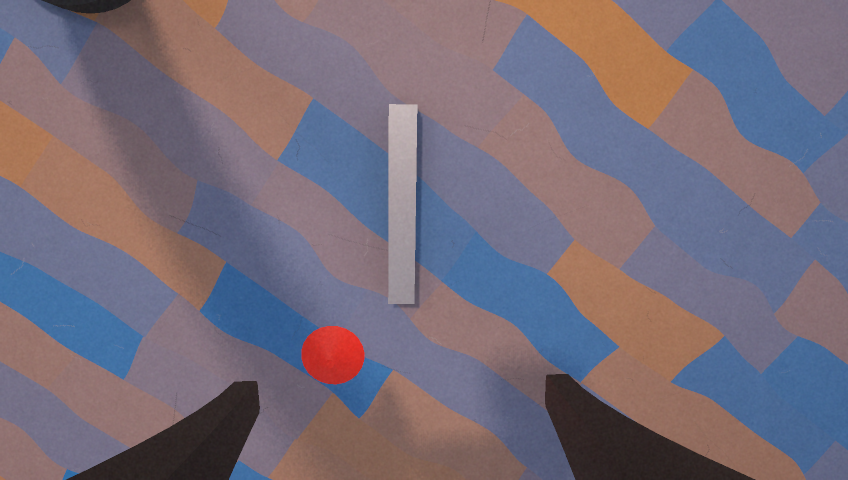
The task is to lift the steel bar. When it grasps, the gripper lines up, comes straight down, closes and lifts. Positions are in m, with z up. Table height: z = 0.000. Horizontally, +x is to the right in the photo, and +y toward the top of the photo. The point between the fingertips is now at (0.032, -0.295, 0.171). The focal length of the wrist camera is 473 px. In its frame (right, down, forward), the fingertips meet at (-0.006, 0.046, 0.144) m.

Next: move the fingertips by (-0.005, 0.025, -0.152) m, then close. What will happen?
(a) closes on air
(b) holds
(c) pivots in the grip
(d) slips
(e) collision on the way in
a

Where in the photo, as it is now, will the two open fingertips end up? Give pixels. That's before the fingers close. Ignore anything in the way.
(327, 225) and (471, 222)

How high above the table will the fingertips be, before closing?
0.020 m
